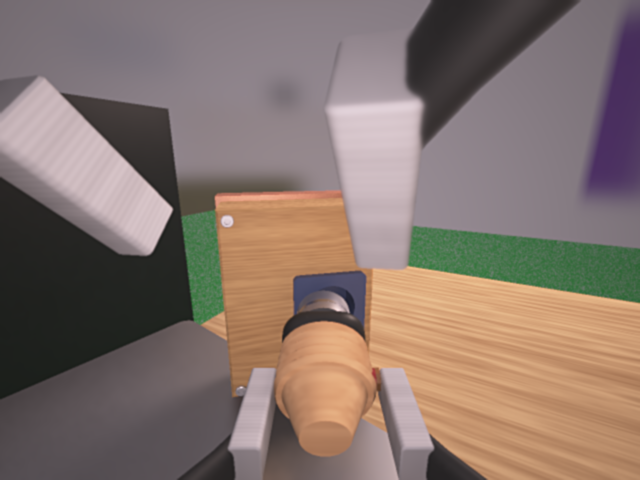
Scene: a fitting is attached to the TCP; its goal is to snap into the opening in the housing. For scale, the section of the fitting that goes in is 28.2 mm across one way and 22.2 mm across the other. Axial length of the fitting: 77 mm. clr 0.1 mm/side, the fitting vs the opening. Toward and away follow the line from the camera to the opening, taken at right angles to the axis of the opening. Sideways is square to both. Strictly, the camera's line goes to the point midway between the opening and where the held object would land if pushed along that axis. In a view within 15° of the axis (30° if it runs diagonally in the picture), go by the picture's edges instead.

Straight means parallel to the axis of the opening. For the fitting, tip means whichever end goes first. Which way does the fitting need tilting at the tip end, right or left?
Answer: Left

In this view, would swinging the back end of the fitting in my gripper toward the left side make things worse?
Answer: Yes

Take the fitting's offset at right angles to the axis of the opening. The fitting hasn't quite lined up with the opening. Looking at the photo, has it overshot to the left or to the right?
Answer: It has overshot to the left.

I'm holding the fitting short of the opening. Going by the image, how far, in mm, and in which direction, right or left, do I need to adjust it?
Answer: 4.7 mm, right

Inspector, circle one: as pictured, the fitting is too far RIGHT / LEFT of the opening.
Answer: Left

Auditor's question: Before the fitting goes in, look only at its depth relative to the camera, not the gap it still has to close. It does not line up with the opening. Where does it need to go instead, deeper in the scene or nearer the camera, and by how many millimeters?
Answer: Deeper in the scene, 2.7 mm
